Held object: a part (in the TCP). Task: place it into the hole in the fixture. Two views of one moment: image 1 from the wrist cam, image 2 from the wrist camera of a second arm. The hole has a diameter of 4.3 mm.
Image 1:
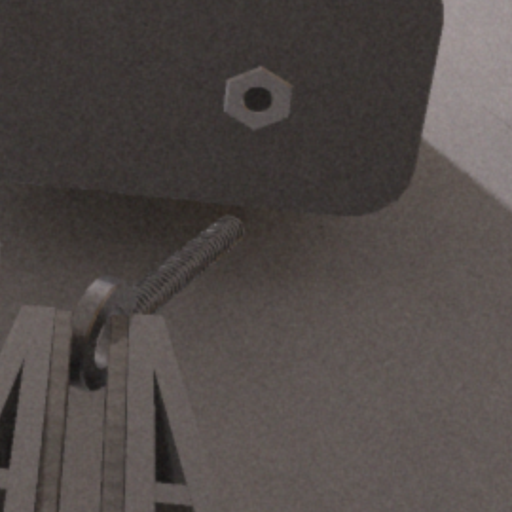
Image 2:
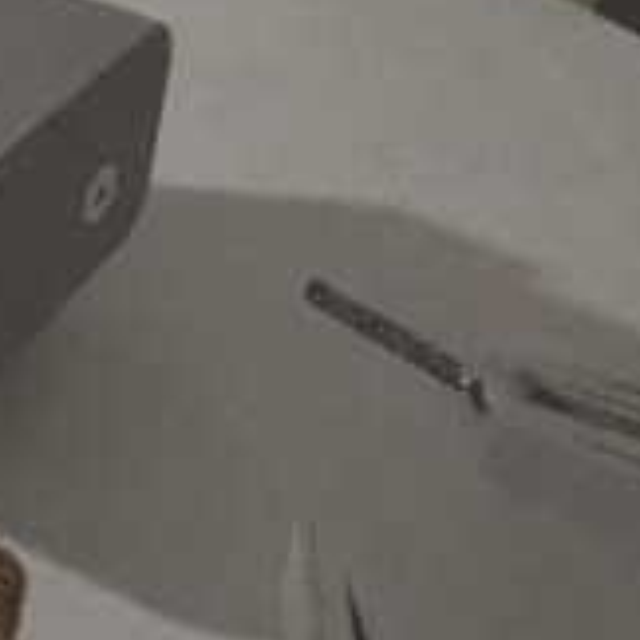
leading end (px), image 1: [230, 229]
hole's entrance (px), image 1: [257, 100]
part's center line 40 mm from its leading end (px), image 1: [77, 353]
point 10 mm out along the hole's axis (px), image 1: [257, 134]
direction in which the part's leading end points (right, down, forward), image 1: [0.56, -0.26, 0.79]
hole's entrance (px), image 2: [101, 195]
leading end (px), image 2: [312, 289]
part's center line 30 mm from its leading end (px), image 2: [468, 381]
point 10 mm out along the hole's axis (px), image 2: [158, 219]
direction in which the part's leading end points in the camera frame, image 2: [-0.57, -0.43, 0.70]
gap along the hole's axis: 37.1 mm
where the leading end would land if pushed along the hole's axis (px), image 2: [92, 197]
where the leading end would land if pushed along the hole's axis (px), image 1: [236, 89]

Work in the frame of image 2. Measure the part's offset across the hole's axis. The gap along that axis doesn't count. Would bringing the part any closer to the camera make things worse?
Yes

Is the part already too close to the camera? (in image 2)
Yes

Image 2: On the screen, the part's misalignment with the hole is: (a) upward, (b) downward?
(b) downward

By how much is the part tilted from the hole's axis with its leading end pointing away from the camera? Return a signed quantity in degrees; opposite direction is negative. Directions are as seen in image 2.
25

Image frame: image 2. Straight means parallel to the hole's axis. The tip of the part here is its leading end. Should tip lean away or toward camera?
toward

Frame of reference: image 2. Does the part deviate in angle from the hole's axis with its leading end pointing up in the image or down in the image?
up

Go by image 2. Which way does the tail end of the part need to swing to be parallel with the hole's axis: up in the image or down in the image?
up

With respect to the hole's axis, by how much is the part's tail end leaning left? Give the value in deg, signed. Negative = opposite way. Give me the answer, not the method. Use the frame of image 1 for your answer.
22

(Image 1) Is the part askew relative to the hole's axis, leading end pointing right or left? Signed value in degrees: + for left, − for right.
-22
